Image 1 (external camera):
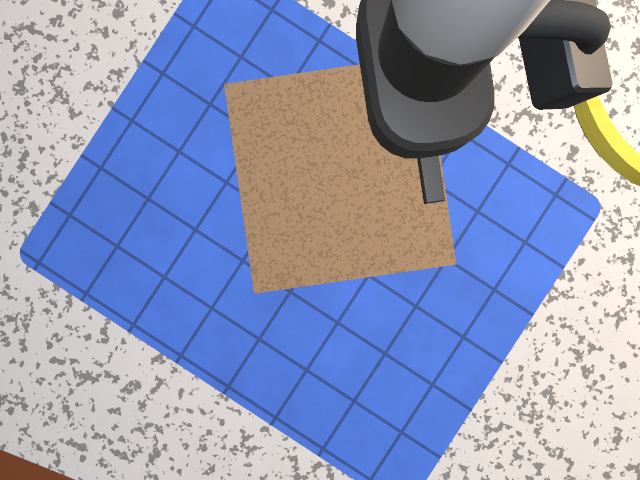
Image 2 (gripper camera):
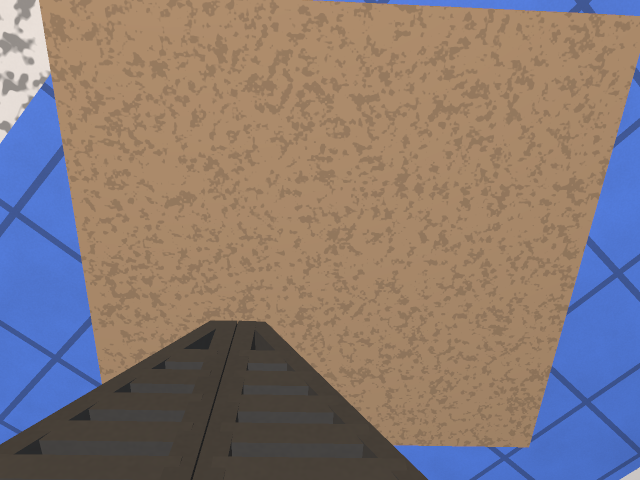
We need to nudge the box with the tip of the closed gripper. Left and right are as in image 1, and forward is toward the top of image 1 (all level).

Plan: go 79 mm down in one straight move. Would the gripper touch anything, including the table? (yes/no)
no
